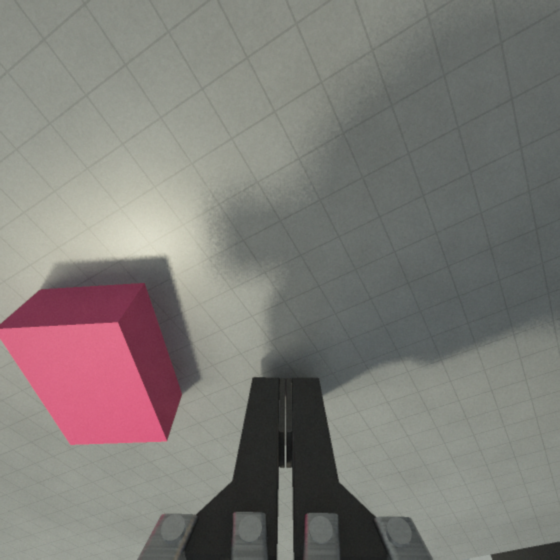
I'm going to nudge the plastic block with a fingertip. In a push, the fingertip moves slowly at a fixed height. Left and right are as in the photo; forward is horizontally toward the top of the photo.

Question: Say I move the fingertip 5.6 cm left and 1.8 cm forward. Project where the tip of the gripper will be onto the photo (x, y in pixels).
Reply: (92, 351)

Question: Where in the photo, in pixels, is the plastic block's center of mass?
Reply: (105, 368)

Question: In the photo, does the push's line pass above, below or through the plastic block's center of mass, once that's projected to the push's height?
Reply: Through it

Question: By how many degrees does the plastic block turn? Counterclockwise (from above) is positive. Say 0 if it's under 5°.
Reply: 0
